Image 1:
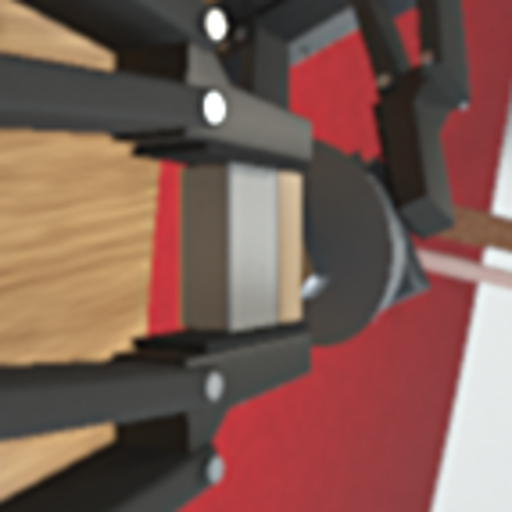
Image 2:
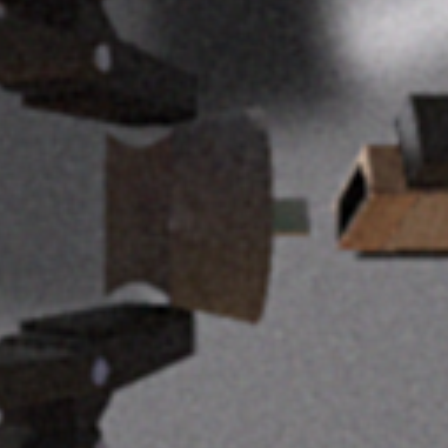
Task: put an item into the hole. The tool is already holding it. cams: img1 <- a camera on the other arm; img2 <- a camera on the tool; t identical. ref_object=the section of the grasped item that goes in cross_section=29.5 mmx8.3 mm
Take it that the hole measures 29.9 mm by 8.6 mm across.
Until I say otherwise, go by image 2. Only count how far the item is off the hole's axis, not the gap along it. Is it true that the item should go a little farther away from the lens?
Yes
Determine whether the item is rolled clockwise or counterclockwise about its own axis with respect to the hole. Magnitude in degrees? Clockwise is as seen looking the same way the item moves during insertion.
23° clockwise
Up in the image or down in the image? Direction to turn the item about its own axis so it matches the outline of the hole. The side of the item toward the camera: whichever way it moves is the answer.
up
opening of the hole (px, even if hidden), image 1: (277, 247)
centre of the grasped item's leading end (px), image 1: (286, 240)
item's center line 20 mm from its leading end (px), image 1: (322, 241)
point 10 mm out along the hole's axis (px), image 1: (296, 247)
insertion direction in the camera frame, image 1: [-0.41, 0.00, -0.91]
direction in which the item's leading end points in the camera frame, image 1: [-0.45, 0.00, -0.89]
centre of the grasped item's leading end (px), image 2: (298, 216)
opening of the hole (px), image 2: (349, 201)
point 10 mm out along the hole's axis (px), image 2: (308, 202)
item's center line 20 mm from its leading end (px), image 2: (211, 215)
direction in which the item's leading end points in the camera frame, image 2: [1.00, 0.01, 0.06]
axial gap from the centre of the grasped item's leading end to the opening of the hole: 13.2 mm
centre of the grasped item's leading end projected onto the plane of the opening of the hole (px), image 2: (353, 215)
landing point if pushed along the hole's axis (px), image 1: (261, 240)
